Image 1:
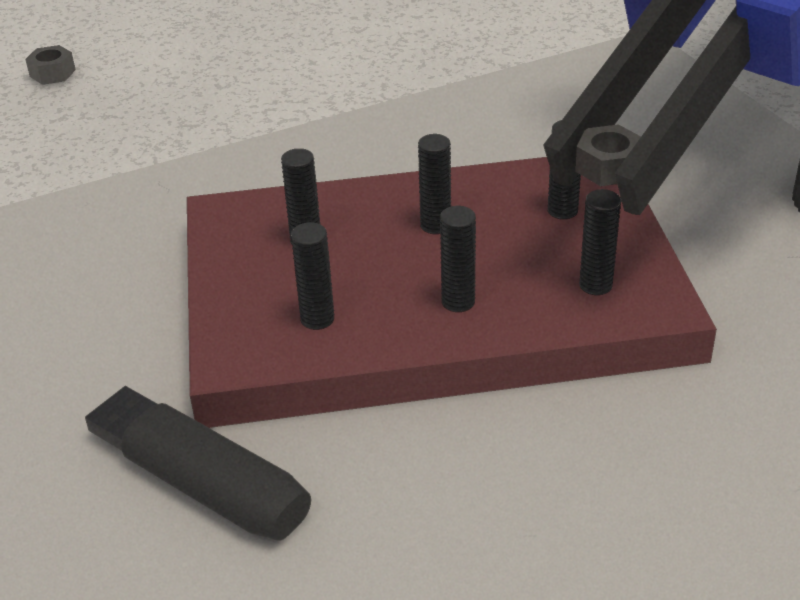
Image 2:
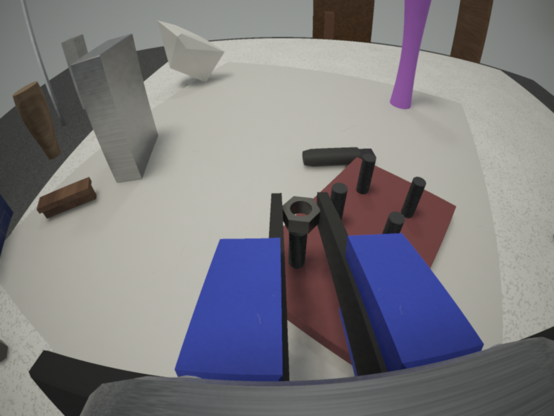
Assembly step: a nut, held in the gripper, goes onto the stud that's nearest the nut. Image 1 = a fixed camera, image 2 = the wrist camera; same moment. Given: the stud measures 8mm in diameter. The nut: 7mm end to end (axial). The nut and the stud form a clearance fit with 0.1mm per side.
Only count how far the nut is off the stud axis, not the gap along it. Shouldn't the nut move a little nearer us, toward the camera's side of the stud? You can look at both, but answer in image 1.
Yes
